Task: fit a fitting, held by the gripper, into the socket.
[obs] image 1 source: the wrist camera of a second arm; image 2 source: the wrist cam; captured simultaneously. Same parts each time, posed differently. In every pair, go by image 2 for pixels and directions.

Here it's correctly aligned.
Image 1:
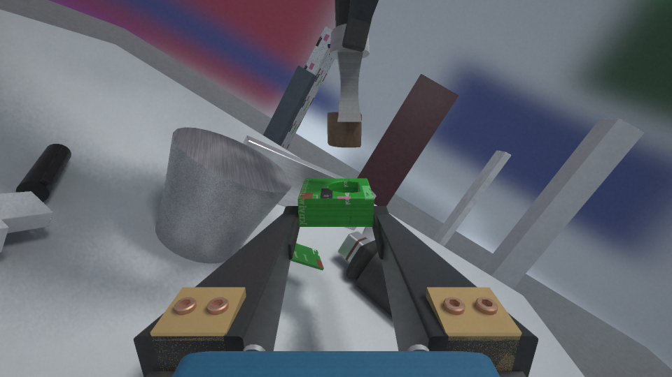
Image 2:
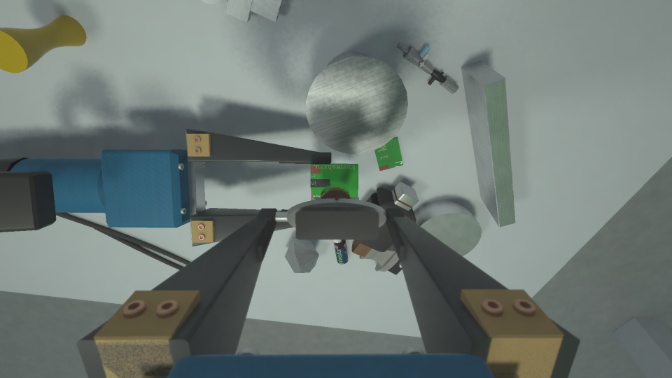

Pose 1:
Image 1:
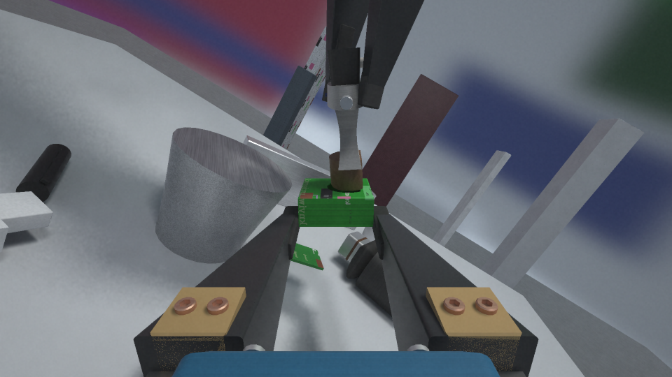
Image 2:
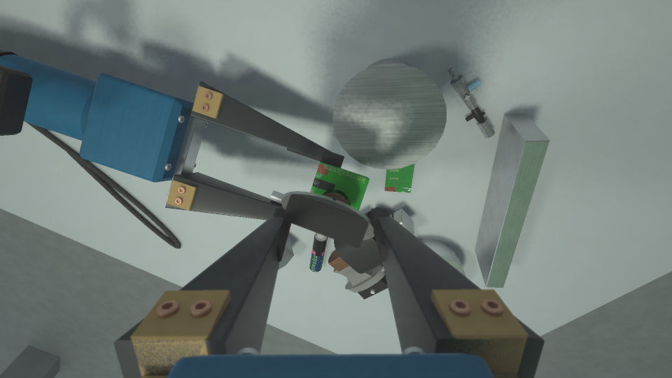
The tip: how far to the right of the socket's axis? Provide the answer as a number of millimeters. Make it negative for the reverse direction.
-0.6
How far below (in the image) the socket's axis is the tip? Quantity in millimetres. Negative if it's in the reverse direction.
+1.7
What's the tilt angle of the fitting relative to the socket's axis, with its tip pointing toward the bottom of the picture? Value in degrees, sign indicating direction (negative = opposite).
+5
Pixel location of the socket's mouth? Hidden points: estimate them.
(334,205)

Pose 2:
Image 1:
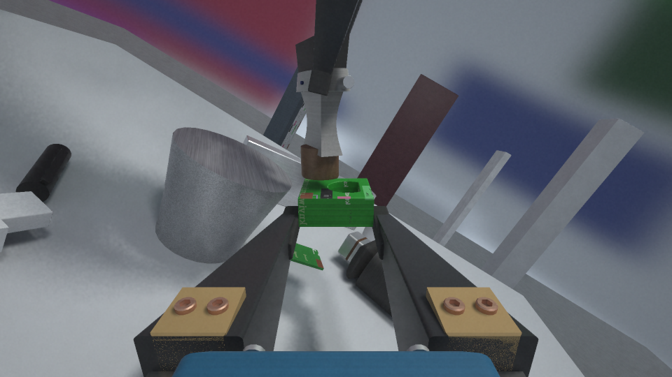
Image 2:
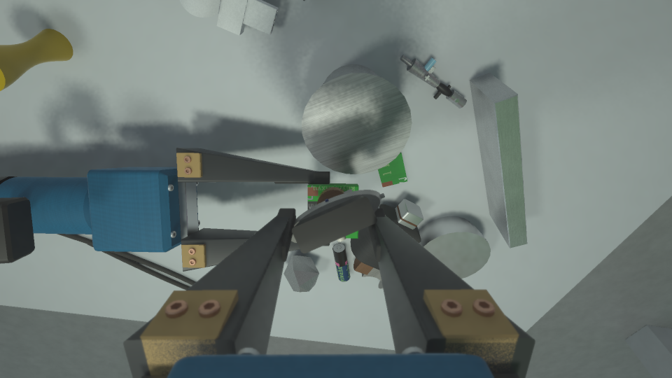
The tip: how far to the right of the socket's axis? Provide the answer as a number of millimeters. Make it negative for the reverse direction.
0.0
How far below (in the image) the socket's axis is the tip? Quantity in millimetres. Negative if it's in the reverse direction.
-14.3
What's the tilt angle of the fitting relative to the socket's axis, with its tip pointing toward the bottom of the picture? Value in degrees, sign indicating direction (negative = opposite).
0
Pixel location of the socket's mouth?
(333,221)

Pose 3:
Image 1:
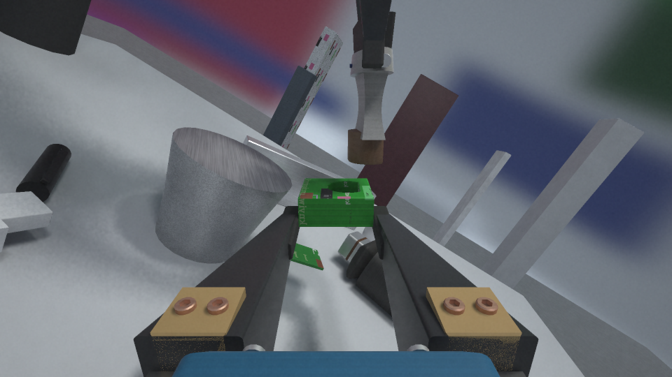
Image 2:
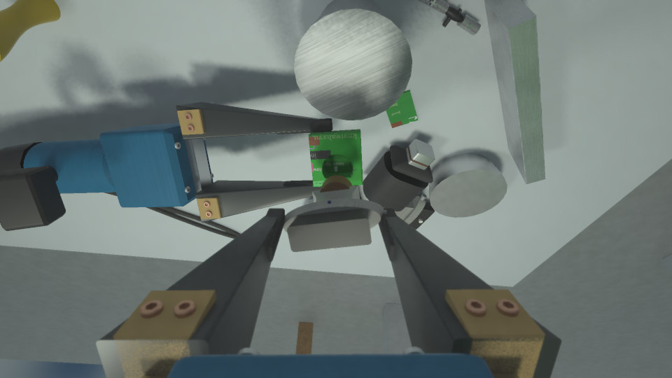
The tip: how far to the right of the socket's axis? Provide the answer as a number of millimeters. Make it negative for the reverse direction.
+3.6
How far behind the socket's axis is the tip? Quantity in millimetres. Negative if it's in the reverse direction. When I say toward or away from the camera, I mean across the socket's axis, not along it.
+10.1
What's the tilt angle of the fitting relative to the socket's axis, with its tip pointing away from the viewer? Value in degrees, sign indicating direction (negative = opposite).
0
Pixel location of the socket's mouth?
(337,169)

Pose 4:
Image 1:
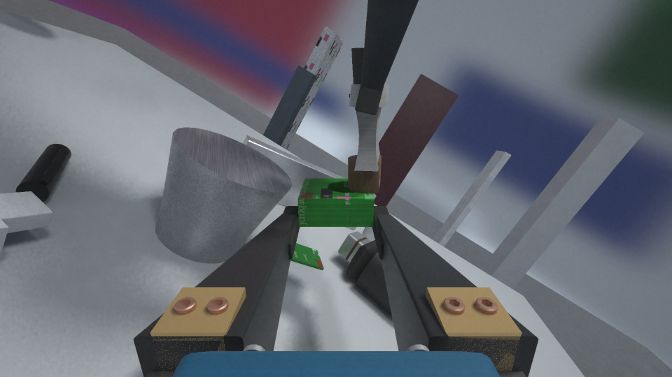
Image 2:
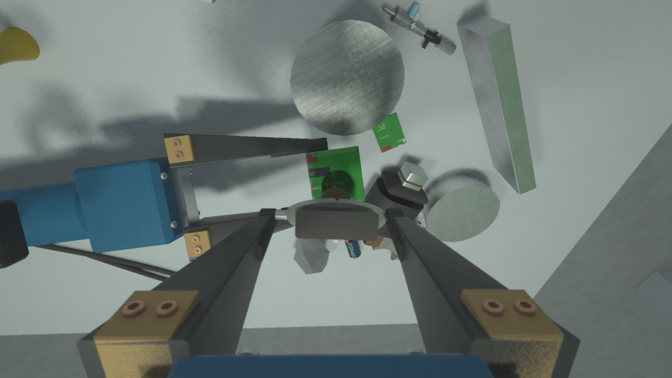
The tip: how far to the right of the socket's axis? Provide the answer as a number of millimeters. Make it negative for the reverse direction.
-1.8
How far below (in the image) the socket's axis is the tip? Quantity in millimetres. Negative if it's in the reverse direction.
+11.3
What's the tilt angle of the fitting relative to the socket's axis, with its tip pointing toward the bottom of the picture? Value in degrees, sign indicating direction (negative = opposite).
+1
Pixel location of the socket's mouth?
(337,186)
